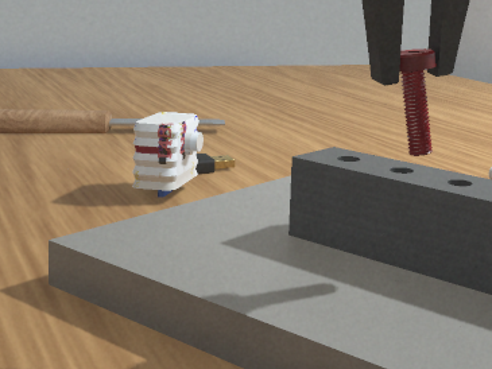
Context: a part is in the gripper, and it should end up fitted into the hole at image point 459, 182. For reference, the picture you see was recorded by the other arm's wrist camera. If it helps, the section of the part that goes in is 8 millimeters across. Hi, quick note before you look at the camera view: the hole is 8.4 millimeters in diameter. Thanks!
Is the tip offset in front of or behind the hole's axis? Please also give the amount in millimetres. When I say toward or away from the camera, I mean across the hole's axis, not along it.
4 mm in front

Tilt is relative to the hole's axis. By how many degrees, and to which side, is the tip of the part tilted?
9° to the right
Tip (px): (420, 152)
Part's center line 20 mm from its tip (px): (414, 92)
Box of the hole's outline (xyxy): [447, 179, 472, 186]
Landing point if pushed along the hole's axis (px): (418, 183)
